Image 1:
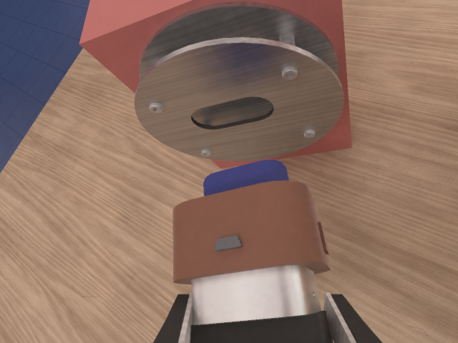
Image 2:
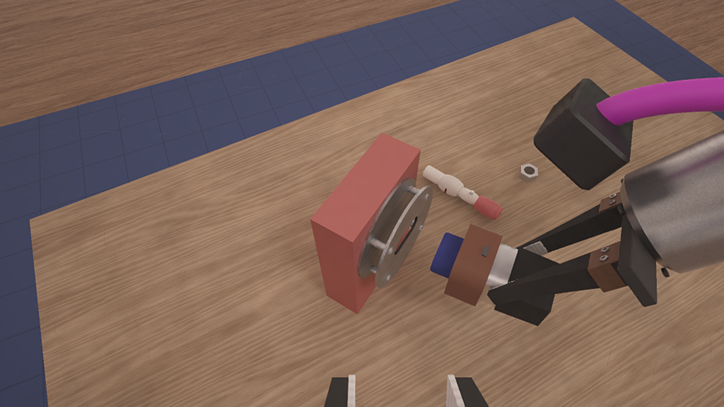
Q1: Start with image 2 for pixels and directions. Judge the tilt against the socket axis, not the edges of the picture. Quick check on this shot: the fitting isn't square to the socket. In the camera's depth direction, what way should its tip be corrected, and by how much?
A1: Away from the camera, 2°
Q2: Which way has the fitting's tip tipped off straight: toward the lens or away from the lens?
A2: Toward the lens, by 2°.
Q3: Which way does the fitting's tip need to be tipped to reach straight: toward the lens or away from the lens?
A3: Away from the lens, by 2°.
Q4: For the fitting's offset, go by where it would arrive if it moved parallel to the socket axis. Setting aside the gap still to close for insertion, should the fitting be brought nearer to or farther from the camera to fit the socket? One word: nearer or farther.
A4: nearer
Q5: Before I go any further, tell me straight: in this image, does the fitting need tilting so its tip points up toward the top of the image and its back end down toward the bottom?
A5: Yes
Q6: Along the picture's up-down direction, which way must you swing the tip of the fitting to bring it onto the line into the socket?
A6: Upward
